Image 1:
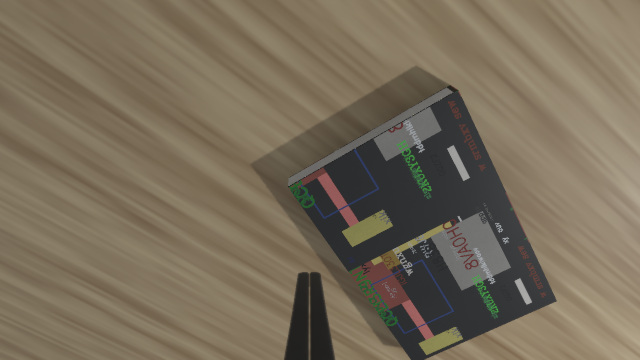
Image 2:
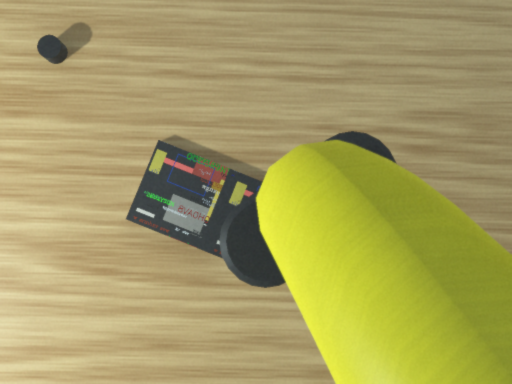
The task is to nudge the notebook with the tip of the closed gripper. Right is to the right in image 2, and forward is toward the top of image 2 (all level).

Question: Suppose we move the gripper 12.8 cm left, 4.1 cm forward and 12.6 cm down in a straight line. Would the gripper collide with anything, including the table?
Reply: Yes
